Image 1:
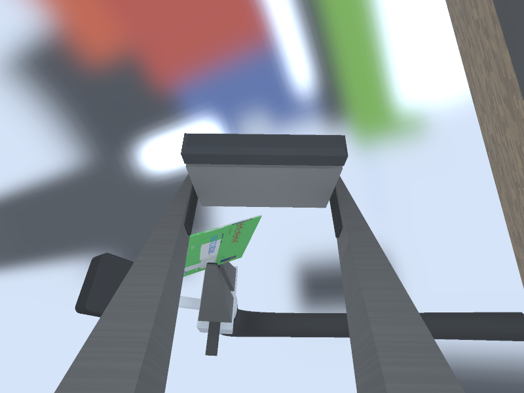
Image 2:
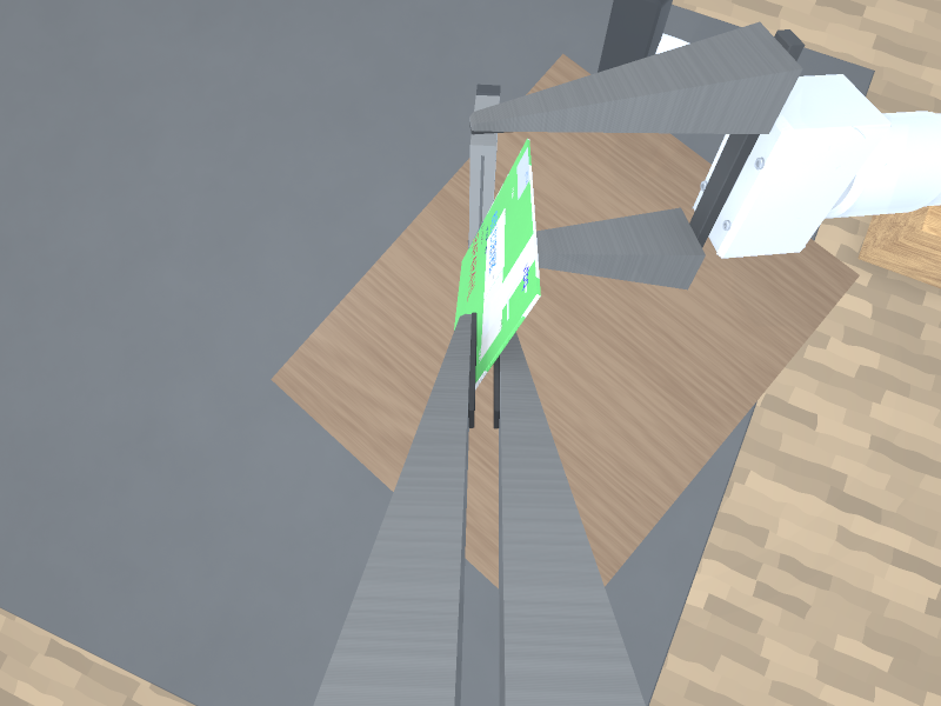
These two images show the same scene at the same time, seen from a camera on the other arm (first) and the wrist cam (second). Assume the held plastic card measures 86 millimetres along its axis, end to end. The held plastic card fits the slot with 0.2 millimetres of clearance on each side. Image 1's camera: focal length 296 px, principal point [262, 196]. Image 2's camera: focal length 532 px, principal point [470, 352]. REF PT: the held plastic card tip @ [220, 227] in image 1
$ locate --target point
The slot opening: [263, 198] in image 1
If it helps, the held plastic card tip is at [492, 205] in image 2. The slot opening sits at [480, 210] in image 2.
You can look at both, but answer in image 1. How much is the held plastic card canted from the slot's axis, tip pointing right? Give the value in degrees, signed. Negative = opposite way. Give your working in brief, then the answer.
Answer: Tip at [220, 227]
50 mm back along its center line: [214, 253]
If it were straight, that would be at [228, 253]
The difference has a component of 14.0 px left
At about 1.38 px/mm, that's 14.0 / 1.38 = 10.1 mm
Its back end leans asin(10.1 / 50) = 12° that way, so its tip points right
Answer: 12

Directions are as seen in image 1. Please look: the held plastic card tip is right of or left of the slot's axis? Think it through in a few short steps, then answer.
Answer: Tip at [220, 227], slot at [263, 198]
Gap along the axis ≈ 27.0 mm
Pushed straight in, it lands at [213, 206]
Its miss has a component of 50.8 px left
Scale that way ≈ 1.96 px/mm
Offset = 50.8 / 1.96 = 25.9 mm
Answer: left

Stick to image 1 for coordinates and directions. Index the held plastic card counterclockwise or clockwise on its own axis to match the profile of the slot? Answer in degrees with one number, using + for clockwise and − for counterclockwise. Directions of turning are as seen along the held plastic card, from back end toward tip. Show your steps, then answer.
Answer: Across its tip, its midline runs from [176, 239] to [259, 215]
Matched to the slot, that would run from [175, 222] to [262, 231]
So it's rolled about 23° clockwise
Answer: -23

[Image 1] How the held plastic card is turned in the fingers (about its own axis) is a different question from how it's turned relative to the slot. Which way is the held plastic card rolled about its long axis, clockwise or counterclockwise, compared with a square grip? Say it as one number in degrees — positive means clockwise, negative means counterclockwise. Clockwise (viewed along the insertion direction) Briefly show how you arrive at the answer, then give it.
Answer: Across its tip, its midline runs from [176, 239] to [259, 215]
Square in the fingers, that would run from [175, 221] to [262, 232]
So it's rolled about 25° clockwise
Answer: 25
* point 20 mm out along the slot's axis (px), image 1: [263, 214]
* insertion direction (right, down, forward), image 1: [0.00, -0.48, -0.88]
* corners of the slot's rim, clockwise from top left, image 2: [481, 157], [484, 158], [480, 254], [478, 253]
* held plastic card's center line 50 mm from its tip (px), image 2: [489, 287]
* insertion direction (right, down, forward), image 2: [0.07, -0.82, 0.57]
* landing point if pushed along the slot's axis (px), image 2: [495, 160]
